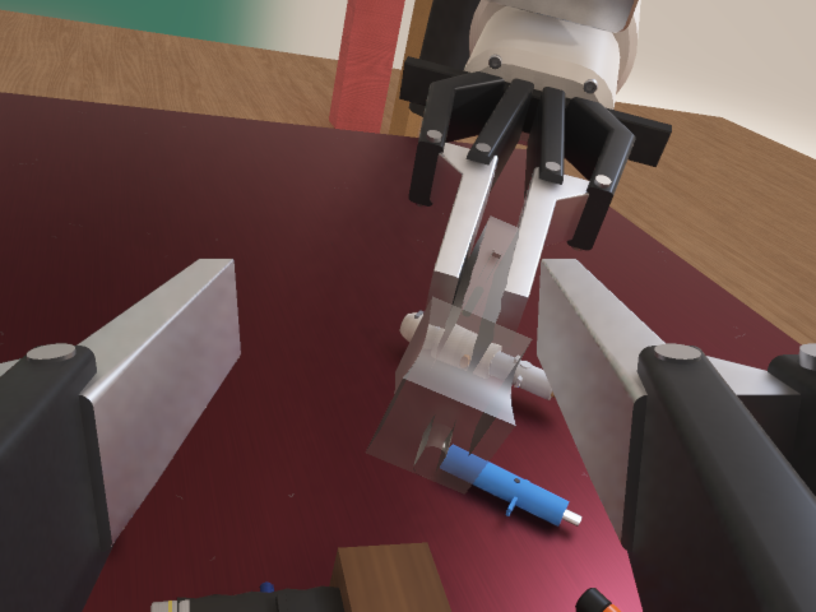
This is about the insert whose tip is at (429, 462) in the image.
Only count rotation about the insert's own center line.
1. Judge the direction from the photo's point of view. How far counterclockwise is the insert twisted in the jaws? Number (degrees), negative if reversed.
-10
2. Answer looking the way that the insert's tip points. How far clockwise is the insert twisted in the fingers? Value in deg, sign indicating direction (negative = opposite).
-10
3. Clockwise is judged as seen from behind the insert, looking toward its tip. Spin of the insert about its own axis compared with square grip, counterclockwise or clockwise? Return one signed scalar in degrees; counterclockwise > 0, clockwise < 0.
+10
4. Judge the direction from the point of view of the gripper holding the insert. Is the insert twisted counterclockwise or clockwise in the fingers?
counterclockwise
